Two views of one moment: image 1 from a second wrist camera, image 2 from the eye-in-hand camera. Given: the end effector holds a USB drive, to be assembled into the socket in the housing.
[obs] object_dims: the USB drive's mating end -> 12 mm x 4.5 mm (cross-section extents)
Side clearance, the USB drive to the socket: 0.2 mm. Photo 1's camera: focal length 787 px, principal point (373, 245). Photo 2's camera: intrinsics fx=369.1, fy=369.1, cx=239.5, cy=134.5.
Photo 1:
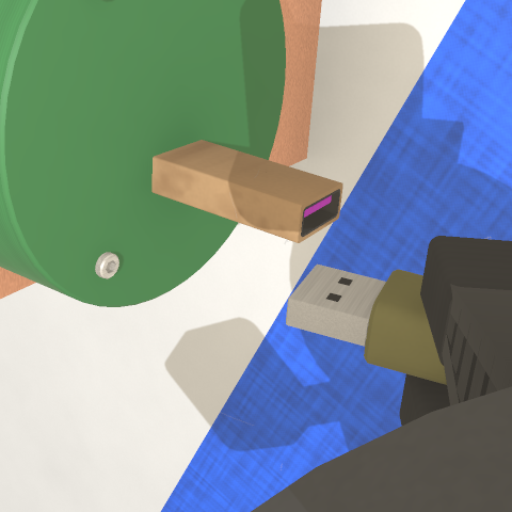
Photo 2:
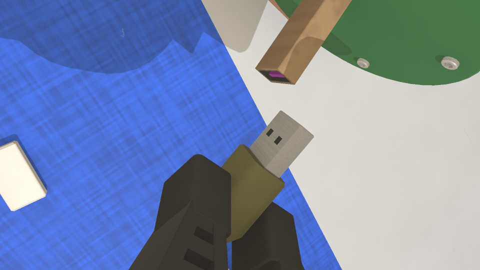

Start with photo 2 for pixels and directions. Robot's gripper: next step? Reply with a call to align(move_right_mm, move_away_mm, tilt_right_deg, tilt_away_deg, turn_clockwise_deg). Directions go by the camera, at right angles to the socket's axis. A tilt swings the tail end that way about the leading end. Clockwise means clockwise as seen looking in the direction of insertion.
align(-11.4, 23.9, 5, -10, 0)
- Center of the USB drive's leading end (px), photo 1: (301, 293)
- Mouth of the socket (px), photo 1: (321, 212)
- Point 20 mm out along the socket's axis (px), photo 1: (422, 245)
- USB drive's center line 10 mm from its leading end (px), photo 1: (366, 310)
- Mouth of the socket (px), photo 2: (274, 76)
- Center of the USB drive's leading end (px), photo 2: (296, 122)
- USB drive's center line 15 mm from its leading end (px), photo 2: (254, 172)
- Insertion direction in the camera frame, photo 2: [0.56, -0.82, 0.08]
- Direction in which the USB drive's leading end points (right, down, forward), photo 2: [0.63, -0.77, -0.10]
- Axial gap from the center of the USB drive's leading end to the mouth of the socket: 12 mm
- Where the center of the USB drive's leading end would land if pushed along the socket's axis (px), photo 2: (326, 78)
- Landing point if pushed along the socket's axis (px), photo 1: (232, 267)
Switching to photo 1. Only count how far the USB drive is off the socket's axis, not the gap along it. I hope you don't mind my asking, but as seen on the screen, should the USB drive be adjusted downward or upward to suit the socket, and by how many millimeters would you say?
Upward, 13 mm
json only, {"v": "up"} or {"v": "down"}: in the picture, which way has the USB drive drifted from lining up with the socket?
{"v": "down"}
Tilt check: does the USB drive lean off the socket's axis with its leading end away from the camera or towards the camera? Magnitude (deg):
10.1 deg towards
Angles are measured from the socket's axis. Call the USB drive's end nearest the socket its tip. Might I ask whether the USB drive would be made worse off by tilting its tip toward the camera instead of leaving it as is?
Yes
